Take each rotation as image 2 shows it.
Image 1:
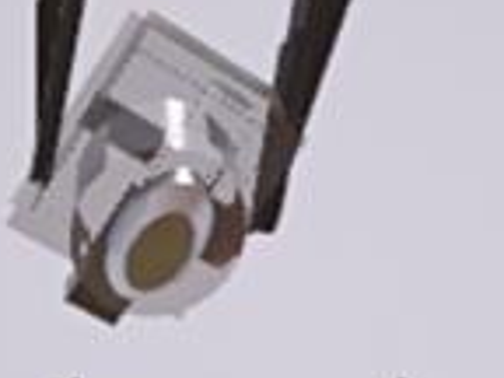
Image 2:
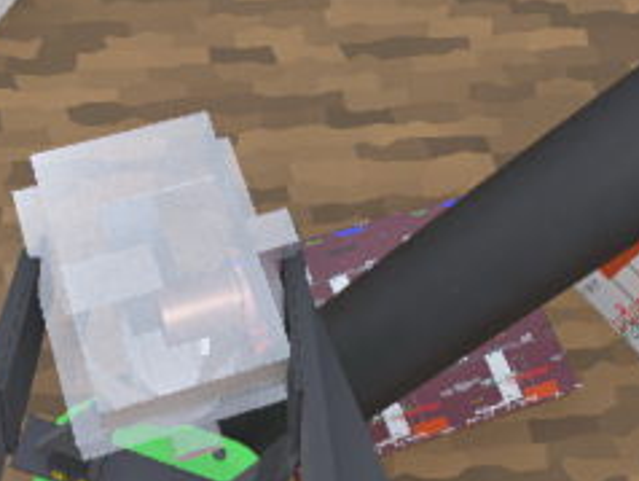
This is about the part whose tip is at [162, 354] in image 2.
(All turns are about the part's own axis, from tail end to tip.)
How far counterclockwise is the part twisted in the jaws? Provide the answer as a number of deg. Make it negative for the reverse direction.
17.6
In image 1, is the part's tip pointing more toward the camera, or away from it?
toward
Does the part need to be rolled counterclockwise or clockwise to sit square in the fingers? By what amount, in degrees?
clockwise, 17.6°
